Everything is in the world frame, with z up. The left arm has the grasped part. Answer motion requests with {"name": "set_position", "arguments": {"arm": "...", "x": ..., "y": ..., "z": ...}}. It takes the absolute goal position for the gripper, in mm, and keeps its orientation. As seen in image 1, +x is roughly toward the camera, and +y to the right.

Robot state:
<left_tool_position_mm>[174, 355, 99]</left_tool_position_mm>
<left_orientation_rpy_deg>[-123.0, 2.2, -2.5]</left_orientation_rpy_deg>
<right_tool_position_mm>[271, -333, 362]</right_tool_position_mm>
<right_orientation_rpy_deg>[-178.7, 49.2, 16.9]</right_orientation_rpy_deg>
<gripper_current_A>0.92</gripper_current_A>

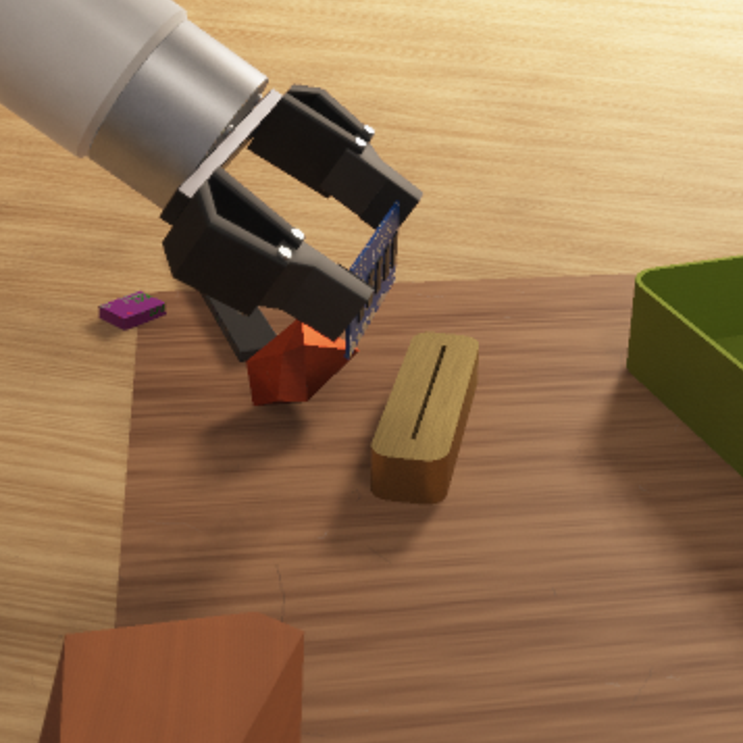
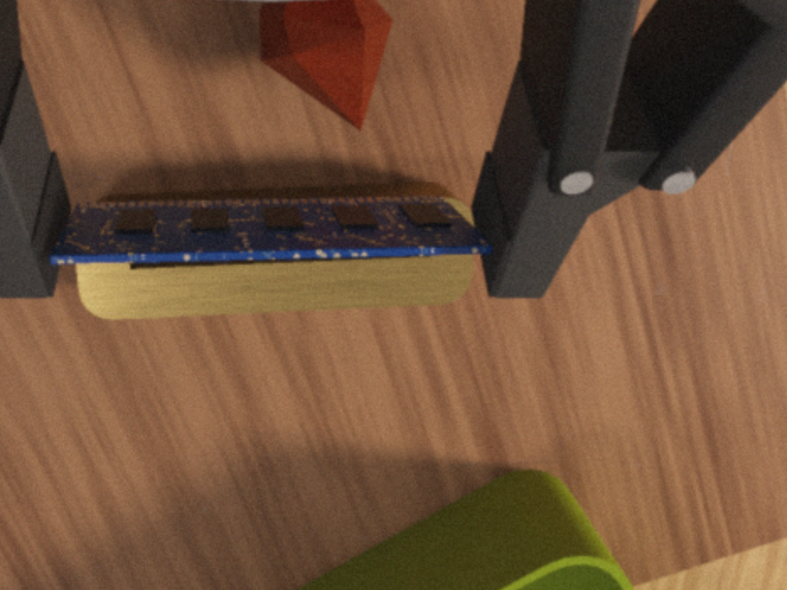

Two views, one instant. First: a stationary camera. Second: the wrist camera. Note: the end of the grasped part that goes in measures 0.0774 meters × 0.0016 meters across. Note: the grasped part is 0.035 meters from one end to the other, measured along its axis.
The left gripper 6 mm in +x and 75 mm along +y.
{"name": "set_position", "arguments": {"arm": "left", "x": 180, "y": 430, "z": 99}}
